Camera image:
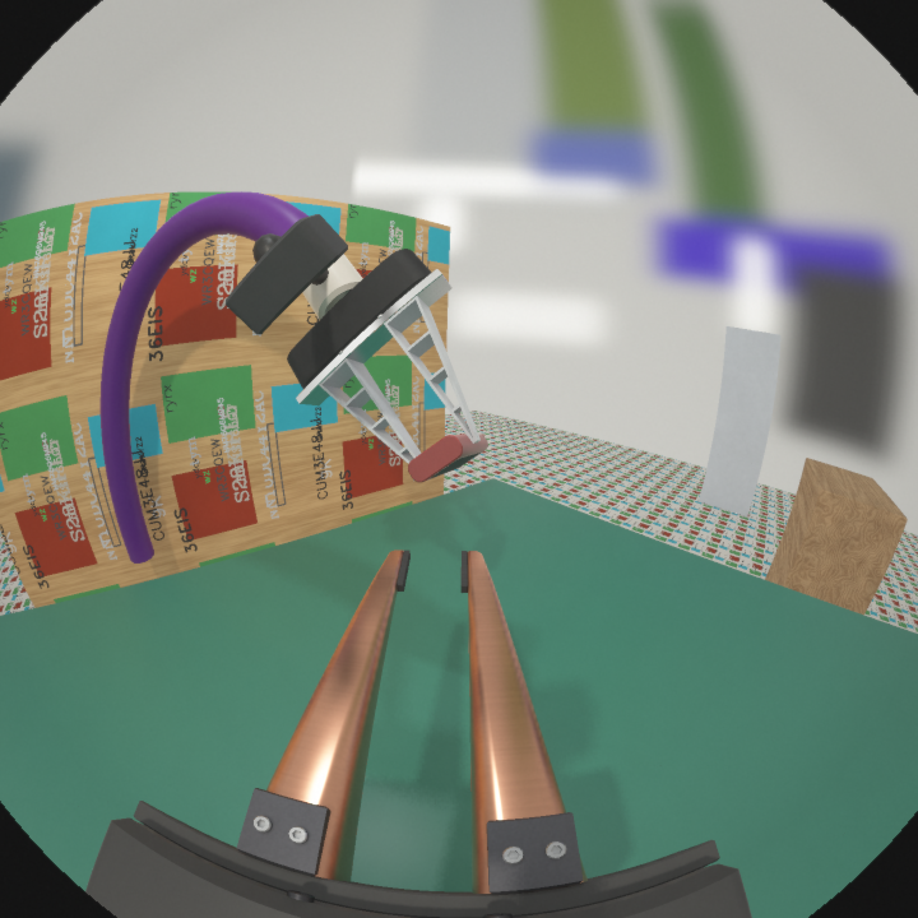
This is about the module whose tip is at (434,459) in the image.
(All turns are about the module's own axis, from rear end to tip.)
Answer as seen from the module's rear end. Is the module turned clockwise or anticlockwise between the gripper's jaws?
anticlockwise

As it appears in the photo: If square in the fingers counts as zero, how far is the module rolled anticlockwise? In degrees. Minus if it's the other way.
-2.3
